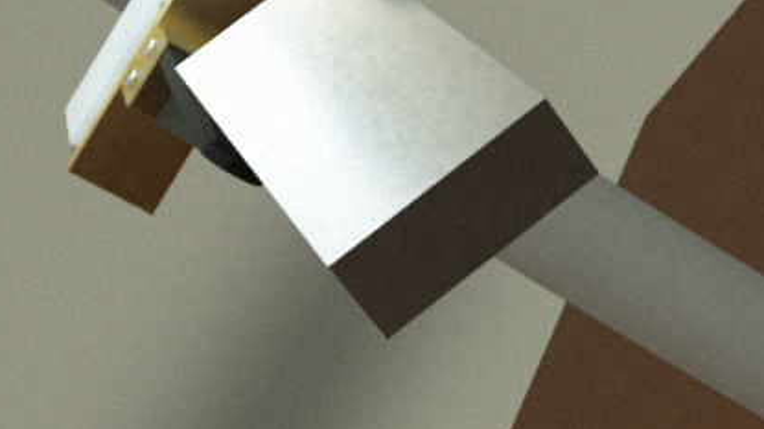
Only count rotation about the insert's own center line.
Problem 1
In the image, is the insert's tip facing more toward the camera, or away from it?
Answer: Toward
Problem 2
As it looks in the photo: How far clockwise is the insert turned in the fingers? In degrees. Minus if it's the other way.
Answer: +22.5
